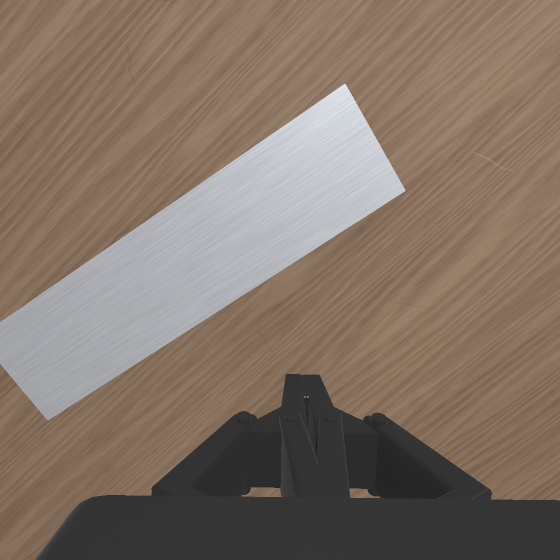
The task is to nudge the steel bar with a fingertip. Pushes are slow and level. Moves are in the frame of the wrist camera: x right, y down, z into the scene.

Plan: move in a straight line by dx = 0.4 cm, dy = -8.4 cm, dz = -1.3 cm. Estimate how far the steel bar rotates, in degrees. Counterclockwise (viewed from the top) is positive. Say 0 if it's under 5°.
18

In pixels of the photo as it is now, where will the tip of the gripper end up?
(314, 190)

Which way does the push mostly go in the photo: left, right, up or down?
up

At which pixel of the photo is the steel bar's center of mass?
(194, 263)
